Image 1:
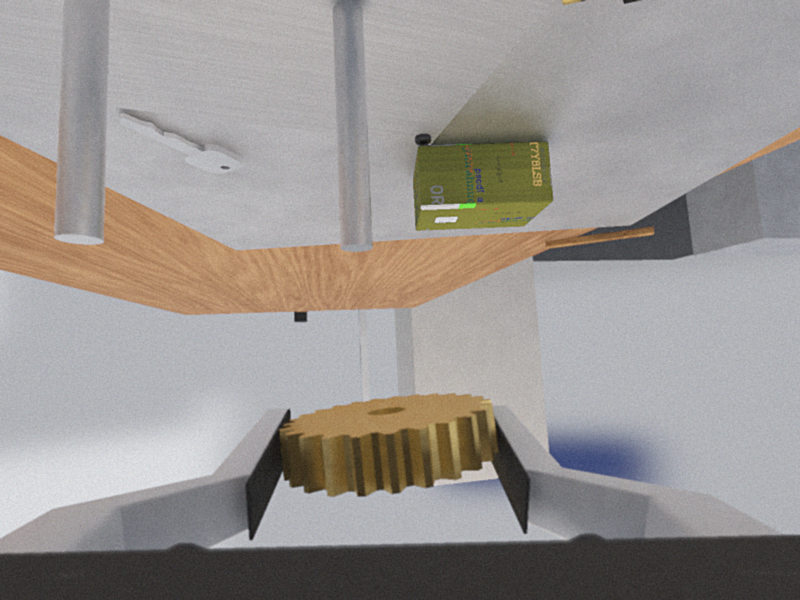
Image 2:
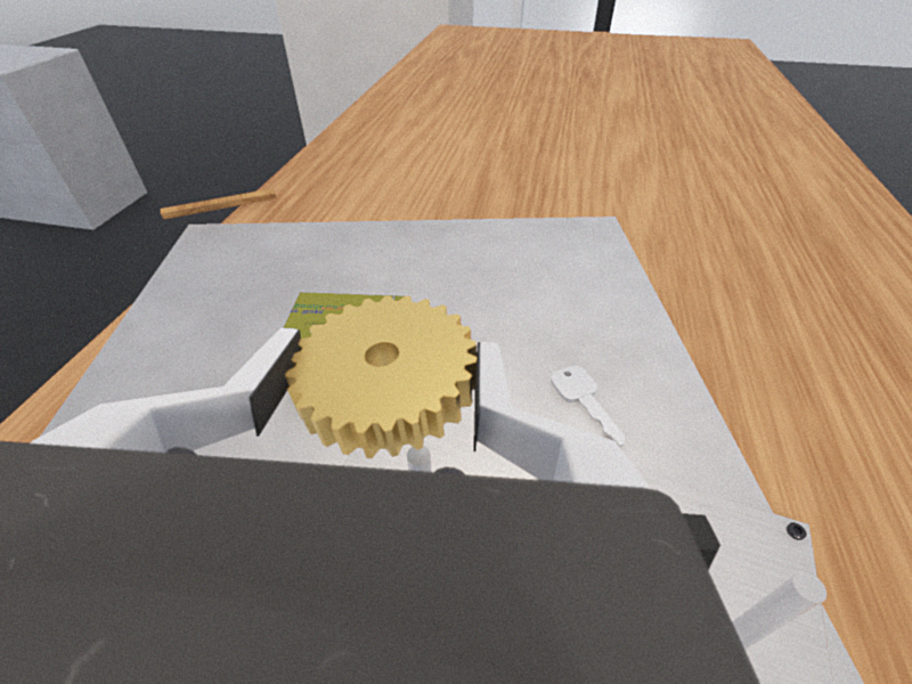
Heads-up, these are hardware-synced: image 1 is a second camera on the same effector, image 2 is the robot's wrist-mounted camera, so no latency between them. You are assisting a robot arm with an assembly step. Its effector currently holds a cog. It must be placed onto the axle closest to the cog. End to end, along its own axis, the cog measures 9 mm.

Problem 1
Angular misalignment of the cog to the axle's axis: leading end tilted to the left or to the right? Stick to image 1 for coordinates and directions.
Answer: left
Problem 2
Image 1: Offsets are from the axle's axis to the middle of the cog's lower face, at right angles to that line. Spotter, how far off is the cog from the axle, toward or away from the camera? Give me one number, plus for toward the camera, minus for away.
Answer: +2.3 mm
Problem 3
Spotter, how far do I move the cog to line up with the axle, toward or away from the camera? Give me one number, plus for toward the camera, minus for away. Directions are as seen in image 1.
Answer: -2.3 mm
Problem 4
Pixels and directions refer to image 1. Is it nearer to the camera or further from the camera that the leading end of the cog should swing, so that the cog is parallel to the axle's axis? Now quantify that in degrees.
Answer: further, 0.5 degrees
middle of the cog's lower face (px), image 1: (386, 411)
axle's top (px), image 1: (356, 248)
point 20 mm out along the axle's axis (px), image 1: (360, 339)
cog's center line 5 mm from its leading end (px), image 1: (389, 435)
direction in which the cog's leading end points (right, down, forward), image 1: [-0.11, -0.99, 0.09]
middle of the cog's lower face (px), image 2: (388, 380)
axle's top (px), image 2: (418, 454)
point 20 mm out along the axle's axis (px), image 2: (414, 412)
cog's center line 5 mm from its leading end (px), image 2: (384, 366)
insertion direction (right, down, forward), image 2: [0.00, 0.72, 0.70]
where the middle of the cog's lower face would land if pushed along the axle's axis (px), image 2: (400, 460)
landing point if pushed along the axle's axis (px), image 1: (379, 244)
